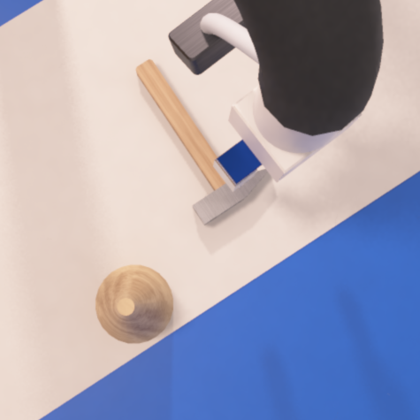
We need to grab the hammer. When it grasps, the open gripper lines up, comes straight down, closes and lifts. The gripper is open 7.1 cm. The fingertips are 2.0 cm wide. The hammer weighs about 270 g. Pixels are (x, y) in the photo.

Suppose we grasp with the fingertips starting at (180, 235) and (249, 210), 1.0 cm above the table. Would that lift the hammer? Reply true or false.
false
